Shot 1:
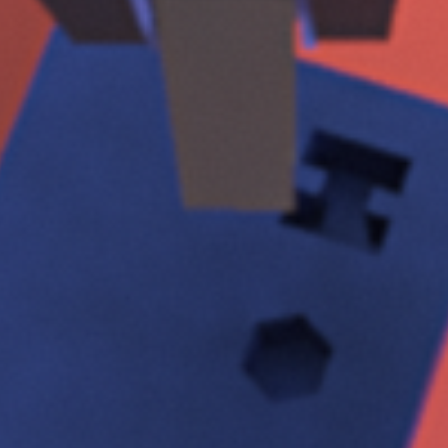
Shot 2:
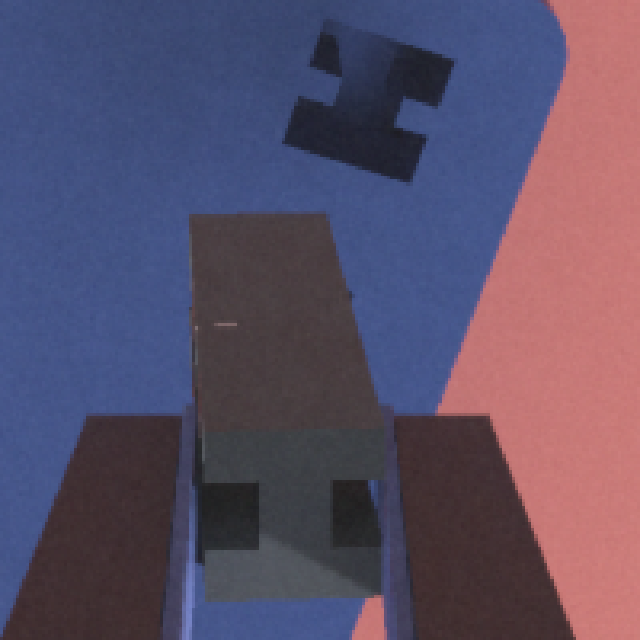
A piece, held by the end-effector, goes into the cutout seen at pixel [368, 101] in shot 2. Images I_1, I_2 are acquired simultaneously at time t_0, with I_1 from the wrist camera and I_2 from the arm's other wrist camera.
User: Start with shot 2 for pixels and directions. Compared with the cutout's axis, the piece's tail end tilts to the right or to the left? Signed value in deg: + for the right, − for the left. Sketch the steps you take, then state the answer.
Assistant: Tip at [257, 279]
30 mm back along its center line: [280, 424]
If it were straight, that would be at [260, 452]
The difference has a component of 22.7 px to the right
At about 16.8 px/mm, that's 22.7 / 16.8 = 1.4 mm
Its tail end leans asin(1.4 / 30) = 3° that way, so its tip points to the left
Answer: +3
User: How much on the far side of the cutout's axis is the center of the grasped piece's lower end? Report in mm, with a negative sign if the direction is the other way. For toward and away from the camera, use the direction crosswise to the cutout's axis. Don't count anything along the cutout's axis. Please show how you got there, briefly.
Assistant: Shot 2: tip at [257, 279], cutout at [368, 101]
Shot 1: tip at [240, 158], cutout at [346, 190]
Let g be the gap along the axis, d the offset away from shot 2's camera, and s the offset to the right in shot 2
s ≈ -9.5 mm
In shot 2 it looks 11.1 mm out along the axis: 0.28 g + 0.96 d + 0.08 s = 11.1
In shot 1 it looks 3.4 mm out along the axis: 0.28 g - 0.96 d + 0.04 s = 3.4
Solving: g = 27.9 mm, d = 4.2 mm
Answer: +4.2
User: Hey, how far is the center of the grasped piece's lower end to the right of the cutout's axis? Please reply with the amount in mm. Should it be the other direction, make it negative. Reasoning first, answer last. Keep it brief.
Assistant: Tip at [257, 279], cutout at [368, 101]
Gap along the axis ≈ 27.8 mm
Pushed straight in, it lands at [256, 163]
Its miss has a component of 117.2 px to the left
Scale that way ≈ 12.29 px/mm
Offset = 117.2 / 12.29 = 9.5 mm
Answer: -9.5
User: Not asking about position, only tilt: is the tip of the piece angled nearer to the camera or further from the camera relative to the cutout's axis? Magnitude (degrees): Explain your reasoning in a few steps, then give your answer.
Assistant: Tip at [257, 279]
30 mm back along its center line: [280, 424]
If it were straight, that would be at [260, 452]
The difference has a component of 24.7 px nearer to the camera
At about 15.52 px/mm, that's 24.7 / 15.52 = 1.6 mm
Its tail end leans asin(1.6 / 30) = 3° that way, so its tip points further from the camera
Answer: 3° further
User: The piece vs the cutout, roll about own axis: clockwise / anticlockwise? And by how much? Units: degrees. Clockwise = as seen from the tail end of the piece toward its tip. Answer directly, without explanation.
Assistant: 19° anticlockwise
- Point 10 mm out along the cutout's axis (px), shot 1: [344, 162]
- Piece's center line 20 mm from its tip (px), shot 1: [234, 70]
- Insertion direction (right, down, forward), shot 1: [-0.02, 0.20, 0.98]
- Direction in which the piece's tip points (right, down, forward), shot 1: [-0.06, 0.26, 0.97]
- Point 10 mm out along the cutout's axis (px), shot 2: [374, 137]
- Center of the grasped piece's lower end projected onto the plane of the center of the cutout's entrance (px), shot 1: [257, 238]
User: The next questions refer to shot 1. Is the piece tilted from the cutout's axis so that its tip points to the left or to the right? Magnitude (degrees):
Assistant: 3° left
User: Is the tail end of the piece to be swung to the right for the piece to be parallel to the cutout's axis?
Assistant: No
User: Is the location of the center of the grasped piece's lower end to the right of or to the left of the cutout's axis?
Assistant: Left
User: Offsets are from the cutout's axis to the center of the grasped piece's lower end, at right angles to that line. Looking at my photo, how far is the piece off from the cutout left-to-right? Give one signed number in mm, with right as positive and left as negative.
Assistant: -9.7 mm
